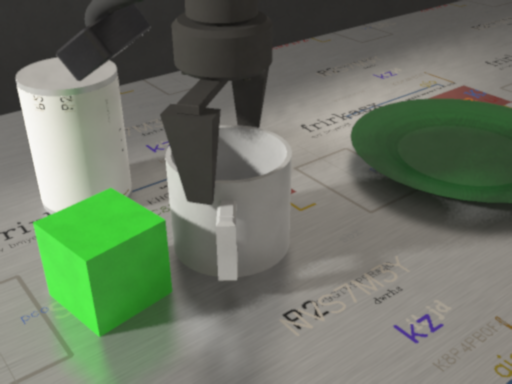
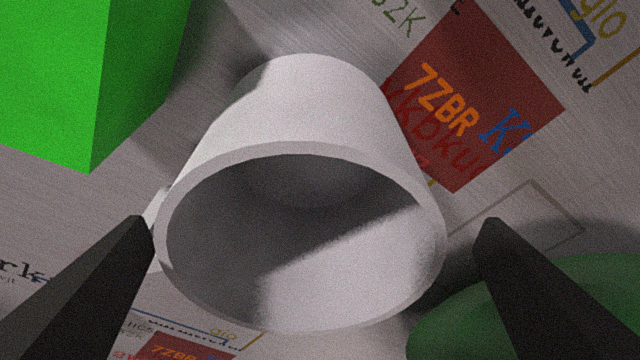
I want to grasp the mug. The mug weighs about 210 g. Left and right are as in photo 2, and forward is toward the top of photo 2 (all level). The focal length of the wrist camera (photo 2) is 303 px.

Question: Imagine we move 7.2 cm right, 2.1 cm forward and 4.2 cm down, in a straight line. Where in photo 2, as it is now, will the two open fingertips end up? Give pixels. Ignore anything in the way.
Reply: (359, 118) and (627, 121)

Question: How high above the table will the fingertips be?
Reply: 2.3 cm

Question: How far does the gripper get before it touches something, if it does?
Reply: About 0.9 cm

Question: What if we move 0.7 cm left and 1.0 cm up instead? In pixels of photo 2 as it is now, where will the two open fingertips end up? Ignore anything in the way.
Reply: (110, 256) and (468, 257)

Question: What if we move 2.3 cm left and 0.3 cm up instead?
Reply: (74, 240) and (413, 241)
